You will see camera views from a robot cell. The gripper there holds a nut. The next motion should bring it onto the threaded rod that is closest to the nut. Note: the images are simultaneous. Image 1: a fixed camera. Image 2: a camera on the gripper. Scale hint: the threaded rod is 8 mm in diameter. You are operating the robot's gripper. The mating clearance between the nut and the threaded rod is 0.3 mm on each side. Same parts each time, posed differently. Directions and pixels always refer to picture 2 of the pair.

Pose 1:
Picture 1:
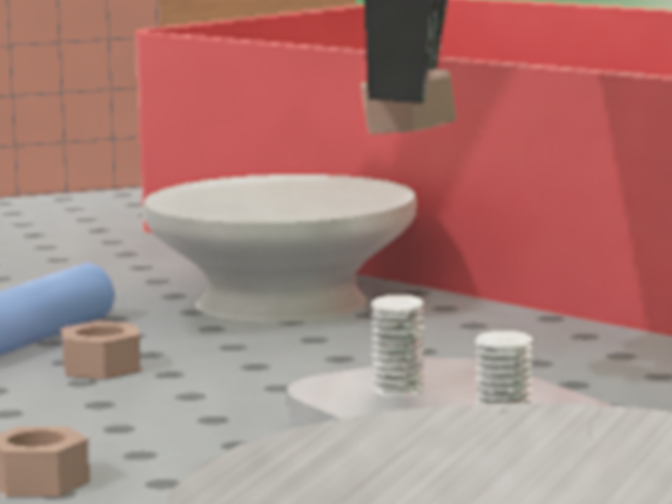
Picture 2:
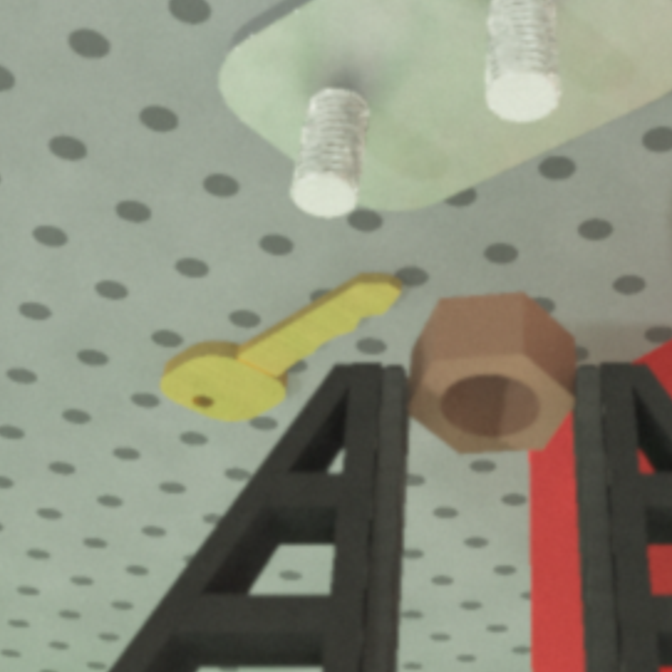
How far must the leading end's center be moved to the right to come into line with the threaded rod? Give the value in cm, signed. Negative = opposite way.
0.29
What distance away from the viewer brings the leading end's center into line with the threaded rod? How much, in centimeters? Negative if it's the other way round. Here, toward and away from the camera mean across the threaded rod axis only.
-0.25
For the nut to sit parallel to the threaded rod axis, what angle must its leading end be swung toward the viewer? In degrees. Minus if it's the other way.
7.3
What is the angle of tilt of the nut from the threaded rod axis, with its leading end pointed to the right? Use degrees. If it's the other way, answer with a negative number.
1.1

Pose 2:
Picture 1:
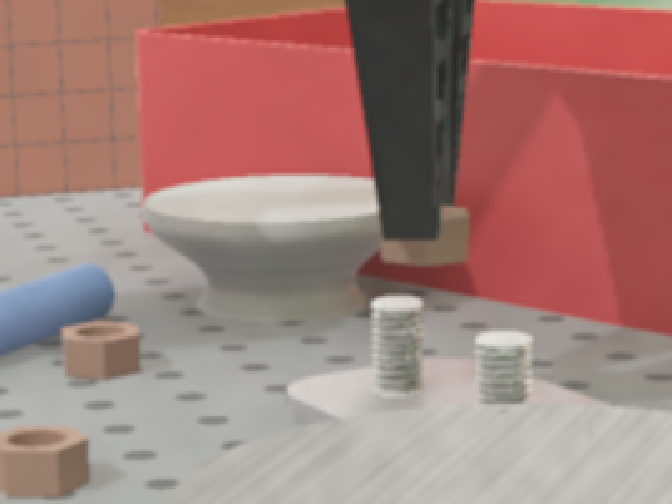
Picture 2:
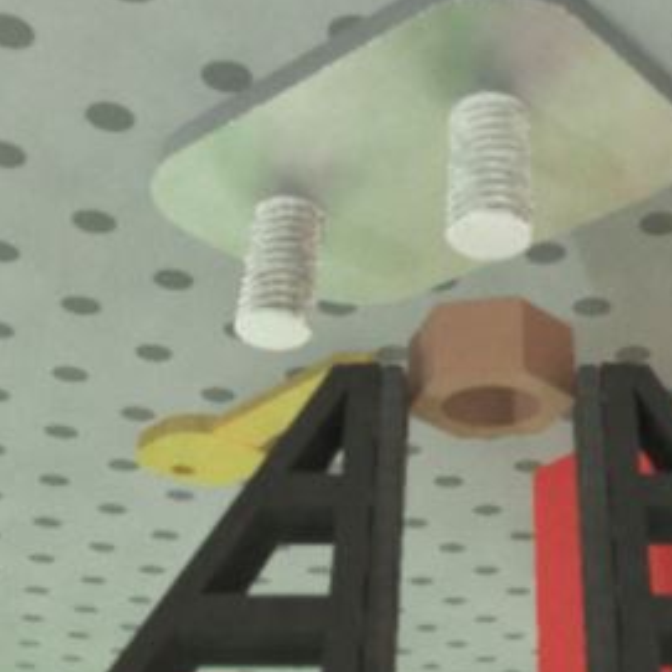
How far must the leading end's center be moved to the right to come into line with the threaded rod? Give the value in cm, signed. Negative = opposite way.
0.00
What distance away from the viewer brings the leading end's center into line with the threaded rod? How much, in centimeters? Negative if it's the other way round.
-0.40
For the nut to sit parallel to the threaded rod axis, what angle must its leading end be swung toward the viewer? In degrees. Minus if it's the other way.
-1.0
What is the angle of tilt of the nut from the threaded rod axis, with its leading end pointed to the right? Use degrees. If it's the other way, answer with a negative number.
-0.8

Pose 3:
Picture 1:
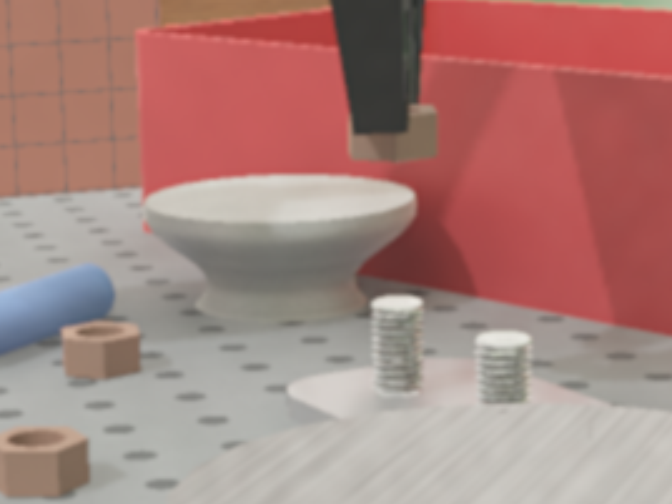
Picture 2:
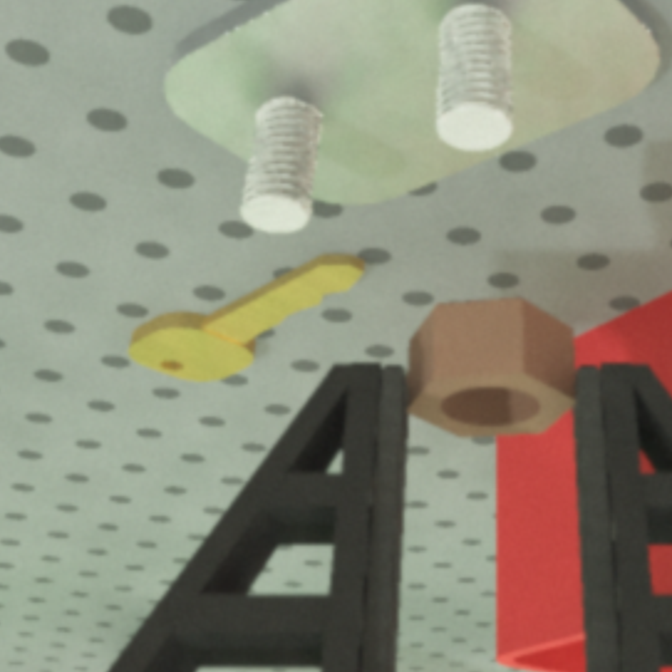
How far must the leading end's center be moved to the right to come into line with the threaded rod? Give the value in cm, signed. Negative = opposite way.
-0.17
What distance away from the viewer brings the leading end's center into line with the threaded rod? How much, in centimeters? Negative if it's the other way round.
0.08
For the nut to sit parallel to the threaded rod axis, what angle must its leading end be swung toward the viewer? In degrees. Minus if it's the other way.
0.0
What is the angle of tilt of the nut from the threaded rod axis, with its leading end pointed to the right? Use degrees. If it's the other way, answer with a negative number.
0.0

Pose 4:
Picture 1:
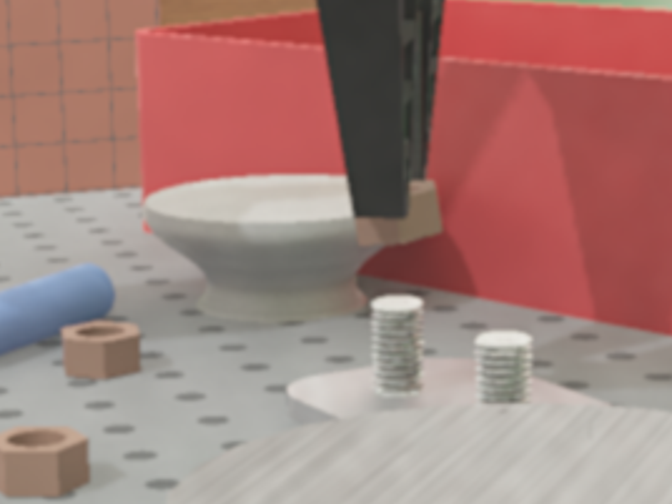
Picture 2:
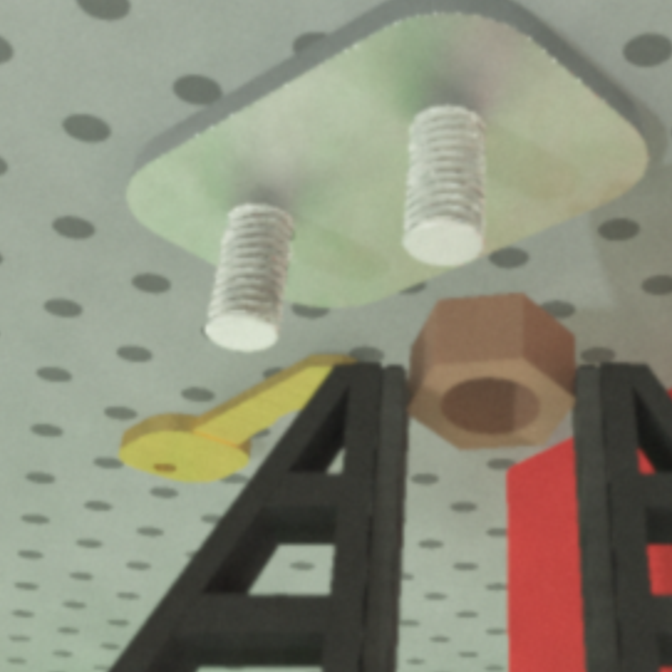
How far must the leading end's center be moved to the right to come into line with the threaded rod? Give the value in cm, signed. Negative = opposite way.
-0.45
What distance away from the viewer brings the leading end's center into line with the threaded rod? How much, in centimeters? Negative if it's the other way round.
0.02
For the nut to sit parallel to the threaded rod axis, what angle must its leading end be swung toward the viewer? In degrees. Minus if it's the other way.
8.5
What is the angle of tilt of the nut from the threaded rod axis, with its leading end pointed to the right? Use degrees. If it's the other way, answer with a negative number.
1.3

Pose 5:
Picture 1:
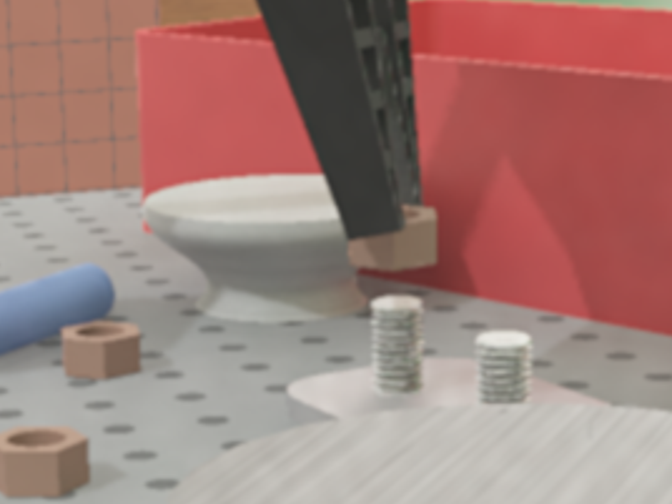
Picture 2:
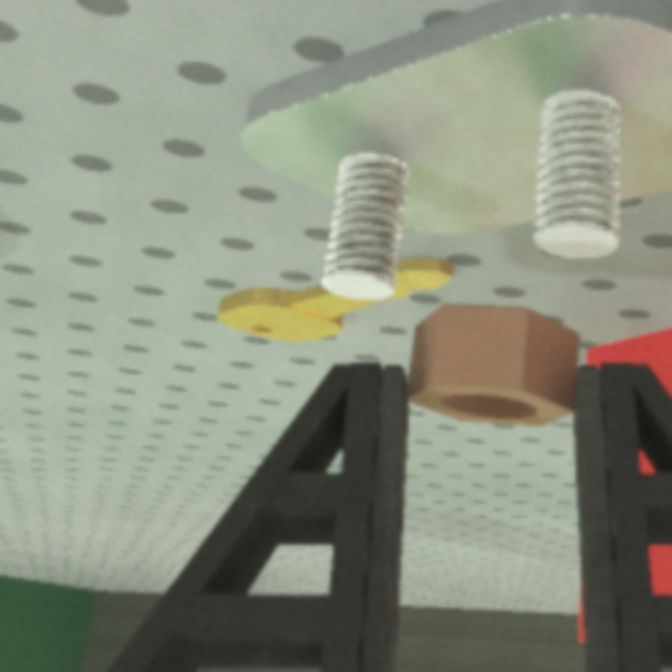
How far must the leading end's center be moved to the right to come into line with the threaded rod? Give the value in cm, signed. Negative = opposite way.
0.68
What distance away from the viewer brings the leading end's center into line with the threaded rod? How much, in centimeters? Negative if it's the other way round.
-0.01
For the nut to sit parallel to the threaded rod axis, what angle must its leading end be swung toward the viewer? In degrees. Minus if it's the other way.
0.4
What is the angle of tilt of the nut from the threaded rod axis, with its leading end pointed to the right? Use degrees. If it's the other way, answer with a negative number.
1.5
